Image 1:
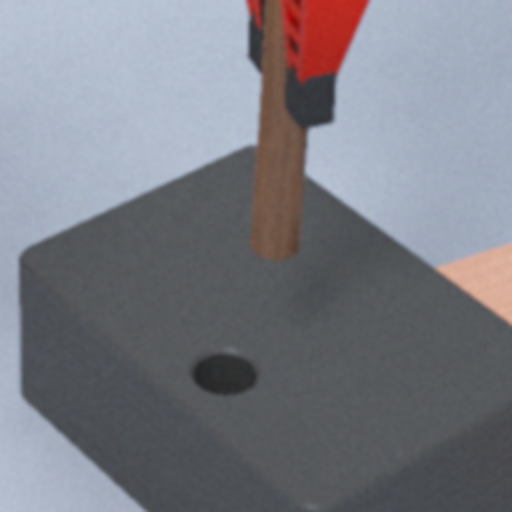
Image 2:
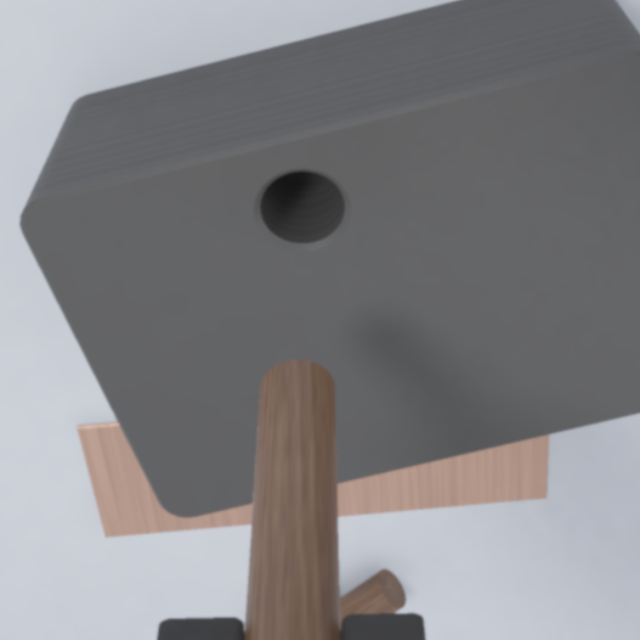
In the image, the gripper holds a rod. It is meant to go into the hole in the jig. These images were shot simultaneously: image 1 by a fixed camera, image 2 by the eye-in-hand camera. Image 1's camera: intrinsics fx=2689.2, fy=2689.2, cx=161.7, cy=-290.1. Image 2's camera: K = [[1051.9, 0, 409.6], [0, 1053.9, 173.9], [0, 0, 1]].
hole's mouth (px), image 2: [302, 211]
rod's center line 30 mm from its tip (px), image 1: [283, 126]
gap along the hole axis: 31 mm
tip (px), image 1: [275, 244]
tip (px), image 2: [297, 388]
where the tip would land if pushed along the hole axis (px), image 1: [270, 360]
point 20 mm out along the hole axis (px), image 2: [301, 282]
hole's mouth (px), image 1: [225, 371]
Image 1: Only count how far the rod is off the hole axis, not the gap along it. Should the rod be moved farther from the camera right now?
No
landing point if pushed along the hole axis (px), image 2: [300, 264]
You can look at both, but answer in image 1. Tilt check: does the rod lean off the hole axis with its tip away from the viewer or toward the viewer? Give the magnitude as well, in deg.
toward, 0.6 degrees
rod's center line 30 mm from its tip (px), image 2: [294, 564]
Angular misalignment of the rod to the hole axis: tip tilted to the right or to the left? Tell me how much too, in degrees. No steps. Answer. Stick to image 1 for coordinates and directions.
left, 1.3 degrees
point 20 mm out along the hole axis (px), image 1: [227, 296]
